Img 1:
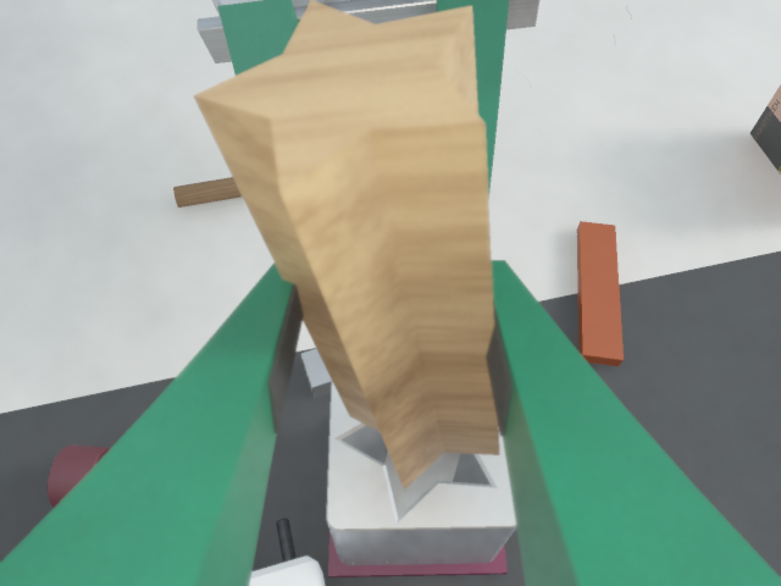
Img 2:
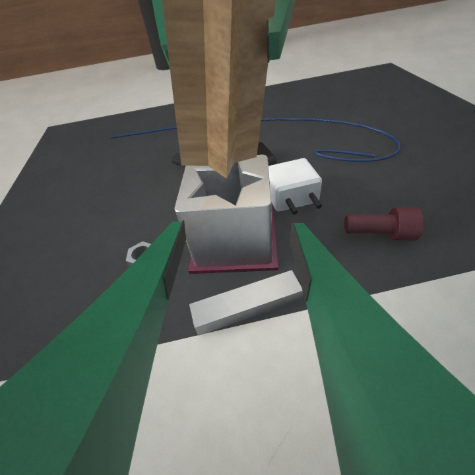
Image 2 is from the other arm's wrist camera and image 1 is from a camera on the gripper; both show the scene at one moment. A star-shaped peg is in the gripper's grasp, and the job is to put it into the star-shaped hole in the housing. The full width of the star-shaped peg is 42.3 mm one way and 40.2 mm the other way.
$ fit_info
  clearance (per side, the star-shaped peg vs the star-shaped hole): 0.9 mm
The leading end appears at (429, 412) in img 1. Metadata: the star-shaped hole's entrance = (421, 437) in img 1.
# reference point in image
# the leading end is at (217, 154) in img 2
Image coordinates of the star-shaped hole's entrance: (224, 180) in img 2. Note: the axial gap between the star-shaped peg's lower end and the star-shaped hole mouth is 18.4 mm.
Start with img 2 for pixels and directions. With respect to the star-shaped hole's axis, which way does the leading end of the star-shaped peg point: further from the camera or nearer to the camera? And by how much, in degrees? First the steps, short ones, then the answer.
If it were straight, the star-shaped peg would be seen about 60° from end-on
It's seen about 56° from end-on
Its top leans 60 - 56 = 4° nearer to the camera, so its leading end points further from the camera
=> Further, 4°

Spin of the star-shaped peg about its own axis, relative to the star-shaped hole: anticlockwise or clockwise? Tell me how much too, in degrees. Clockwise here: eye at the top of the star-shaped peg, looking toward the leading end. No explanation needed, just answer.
Clockwise, 2°

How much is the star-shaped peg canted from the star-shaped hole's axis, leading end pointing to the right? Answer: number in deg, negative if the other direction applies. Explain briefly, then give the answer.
Leading end at (217, 154)
50 mm back along its center line: (217, 52)
If it were straight, that would be at (199, 51)
The difference has a component of 17.3 px to the right
At about 2.32 px/mm, that's 17.3 / 2.32 = 7.5 mm
Its top leans asin(7.5 / 50) = 9° that way, so its leading end points to the left
=> -9
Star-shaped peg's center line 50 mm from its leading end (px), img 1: (404, 310)
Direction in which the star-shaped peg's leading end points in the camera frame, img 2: [-0.05, 0.64, 0.77]
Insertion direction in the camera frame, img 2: [0.11, 0.68, 0.73]
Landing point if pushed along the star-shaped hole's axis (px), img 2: (222, 180)
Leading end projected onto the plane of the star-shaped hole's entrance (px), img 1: (425, 436)

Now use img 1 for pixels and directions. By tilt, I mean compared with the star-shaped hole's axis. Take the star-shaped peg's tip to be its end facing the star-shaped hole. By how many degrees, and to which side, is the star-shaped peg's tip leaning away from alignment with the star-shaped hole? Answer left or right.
10 degrees, right

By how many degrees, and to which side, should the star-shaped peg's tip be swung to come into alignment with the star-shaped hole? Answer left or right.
10 degrees, left

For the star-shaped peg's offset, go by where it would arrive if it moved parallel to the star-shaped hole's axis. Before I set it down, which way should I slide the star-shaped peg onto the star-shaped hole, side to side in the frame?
Left

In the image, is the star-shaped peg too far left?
No
